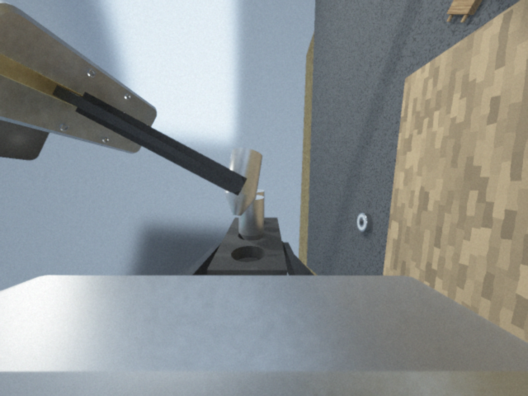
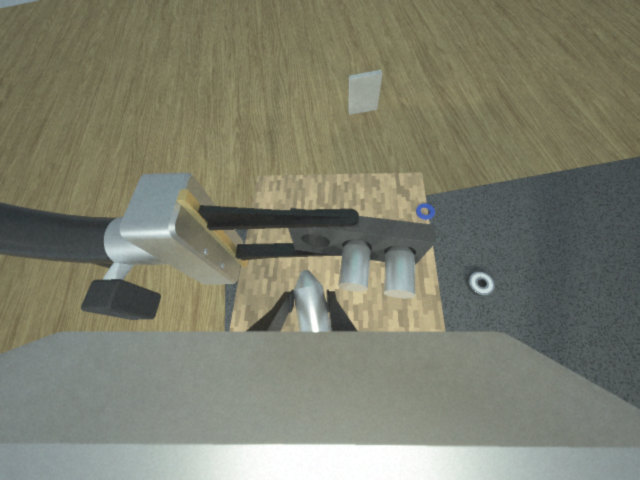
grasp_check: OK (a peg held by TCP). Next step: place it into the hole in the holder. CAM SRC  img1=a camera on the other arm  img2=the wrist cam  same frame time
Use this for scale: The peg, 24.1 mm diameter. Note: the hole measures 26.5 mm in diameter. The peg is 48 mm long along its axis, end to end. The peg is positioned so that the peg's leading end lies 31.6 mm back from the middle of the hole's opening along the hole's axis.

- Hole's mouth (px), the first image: (248, 253)
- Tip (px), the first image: (236, 215)
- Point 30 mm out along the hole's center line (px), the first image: (247, 216)
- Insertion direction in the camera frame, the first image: [0.00, 0.98, 0.17]
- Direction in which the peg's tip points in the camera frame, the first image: [-0.14, 0.97, -0.18]
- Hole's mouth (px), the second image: (315, 240)
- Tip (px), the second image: (305, 270)
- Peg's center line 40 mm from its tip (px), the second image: (314, 322)
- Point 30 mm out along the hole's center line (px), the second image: (309, 272)
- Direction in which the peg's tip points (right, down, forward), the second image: [-0.19, -0.93, 0.32]
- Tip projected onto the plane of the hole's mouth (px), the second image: (311, 236)
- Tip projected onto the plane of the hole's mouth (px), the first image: (237, 255)
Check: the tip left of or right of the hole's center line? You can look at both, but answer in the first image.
Left
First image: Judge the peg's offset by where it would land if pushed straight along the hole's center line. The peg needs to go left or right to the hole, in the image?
Right
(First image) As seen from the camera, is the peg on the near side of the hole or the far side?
near
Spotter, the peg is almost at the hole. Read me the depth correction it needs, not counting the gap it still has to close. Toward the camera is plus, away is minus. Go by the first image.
-1.9 mm
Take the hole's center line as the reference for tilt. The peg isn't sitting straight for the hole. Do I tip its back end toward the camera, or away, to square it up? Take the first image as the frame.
Toward
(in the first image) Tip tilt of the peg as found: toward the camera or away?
As found, the tip is tilted 19° toward the camera.
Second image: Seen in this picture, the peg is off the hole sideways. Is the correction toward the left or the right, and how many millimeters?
Toward the right, 4.0 mm
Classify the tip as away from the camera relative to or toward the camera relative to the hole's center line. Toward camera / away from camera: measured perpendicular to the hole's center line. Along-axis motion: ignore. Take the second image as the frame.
Toward
